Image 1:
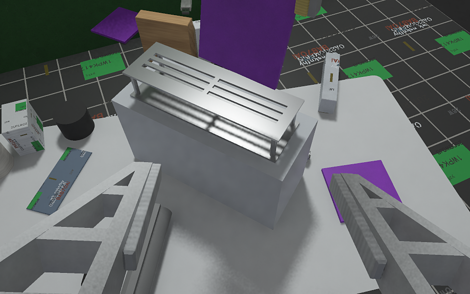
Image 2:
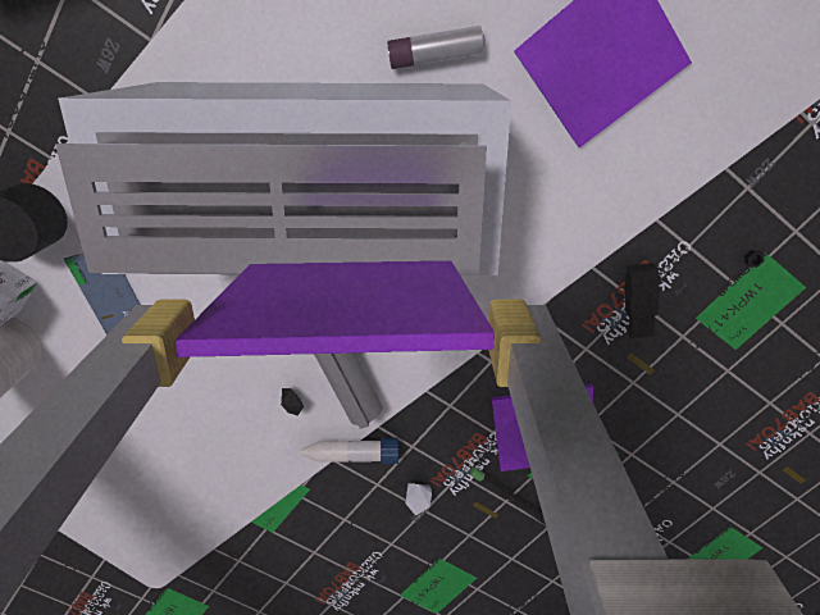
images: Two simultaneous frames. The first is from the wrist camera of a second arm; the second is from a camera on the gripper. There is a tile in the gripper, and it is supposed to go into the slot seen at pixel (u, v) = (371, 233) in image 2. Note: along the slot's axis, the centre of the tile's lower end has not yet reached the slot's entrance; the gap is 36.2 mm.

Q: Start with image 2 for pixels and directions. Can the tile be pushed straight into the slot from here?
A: Not yet. Tilt the tile's rear end 9.0° away from the camera, pivoting on its leading end. Move the tile 4 mm right and 1 mm towards the camera. Then guide it straight in.
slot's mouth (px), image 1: (241, 106)
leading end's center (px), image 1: (236, 71)
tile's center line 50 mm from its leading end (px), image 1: (245, 8)
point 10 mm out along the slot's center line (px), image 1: (241, 98)
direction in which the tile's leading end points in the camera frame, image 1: [-0.12, 0.66, 0.74]
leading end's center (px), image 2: (351, 267)
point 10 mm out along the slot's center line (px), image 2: (370, 241)
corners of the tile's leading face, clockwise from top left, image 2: (250, 263), (451, 260), (451, 271), (251, 275)
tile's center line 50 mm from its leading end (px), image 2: (343, 313)
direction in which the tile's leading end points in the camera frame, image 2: [-0.06, -0.29, 0.95]
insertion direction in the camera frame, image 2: [0.00, -0.43, 0.90]
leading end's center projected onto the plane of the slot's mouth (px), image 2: (360, 233)
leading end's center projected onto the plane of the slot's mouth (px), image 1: (236, 104)
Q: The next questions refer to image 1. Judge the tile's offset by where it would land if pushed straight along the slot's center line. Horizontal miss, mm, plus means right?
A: -4 mm
